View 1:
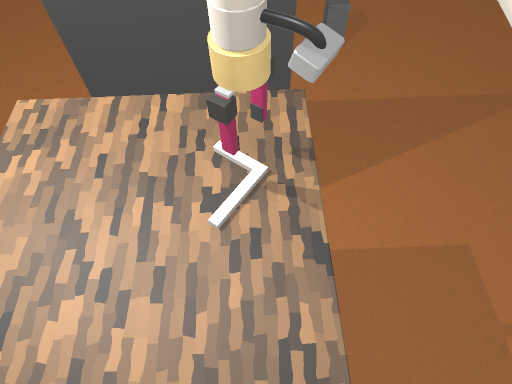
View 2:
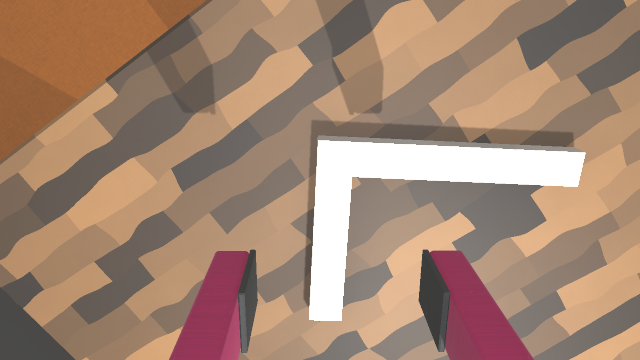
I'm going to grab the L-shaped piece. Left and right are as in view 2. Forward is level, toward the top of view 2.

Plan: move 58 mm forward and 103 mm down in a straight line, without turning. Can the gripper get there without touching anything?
No.
